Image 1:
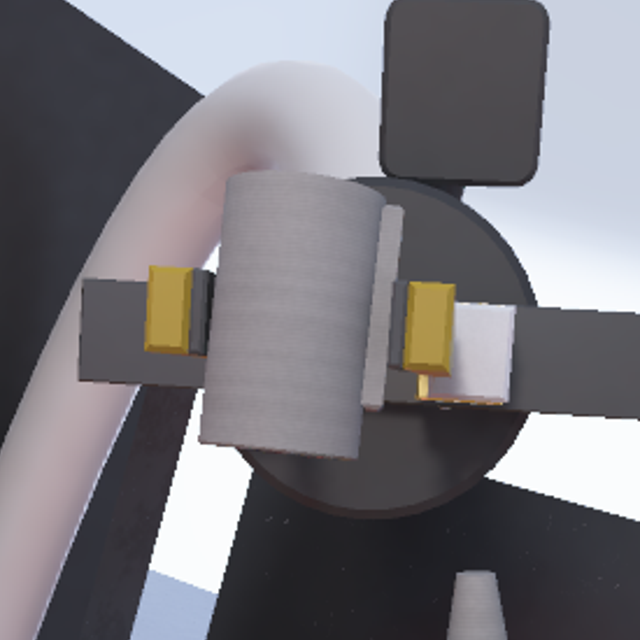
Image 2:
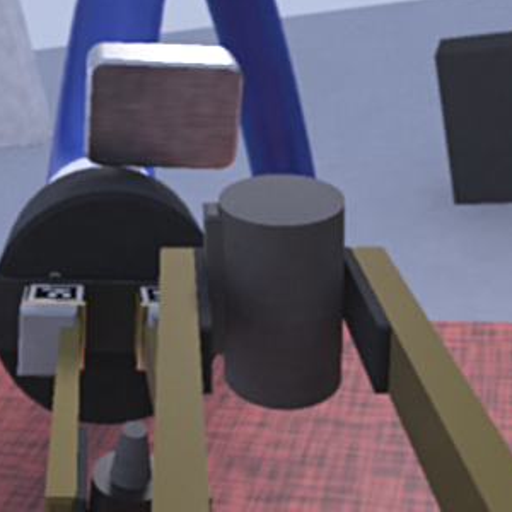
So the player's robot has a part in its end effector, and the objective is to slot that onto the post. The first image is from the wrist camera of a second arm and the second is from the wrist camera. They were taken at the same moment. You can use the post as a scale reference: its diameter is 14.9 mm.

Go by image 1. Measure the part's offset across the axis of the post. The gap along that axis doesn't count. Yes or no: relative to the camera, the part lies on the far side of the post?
Yes

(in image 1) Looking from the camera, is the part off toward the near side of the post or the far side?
Far side

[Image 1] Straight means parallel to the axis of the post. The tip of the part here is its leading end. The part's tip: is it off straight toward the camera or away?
Toward, by 2°.

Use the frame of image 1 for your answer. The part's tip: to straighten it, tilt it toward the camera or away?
Away, by 2°.

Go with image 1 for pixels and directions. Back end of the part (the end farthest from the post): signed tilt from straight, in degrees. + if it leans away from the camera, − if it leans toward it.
2°

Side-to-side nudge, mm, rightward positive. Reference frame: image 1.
23.1 mm

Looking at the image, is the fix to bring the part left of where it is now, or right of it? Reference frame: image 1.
The fix is to bring it right.

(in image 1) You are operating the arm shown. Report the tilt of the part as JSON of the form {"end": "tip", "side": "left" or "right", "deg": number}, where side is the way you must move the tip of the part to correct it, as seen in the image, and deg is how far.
{"end": "tip", "side": "right", "deg": 8}

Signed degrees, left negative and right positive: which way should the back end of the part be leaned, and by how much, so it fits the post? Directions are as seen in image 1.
-8°
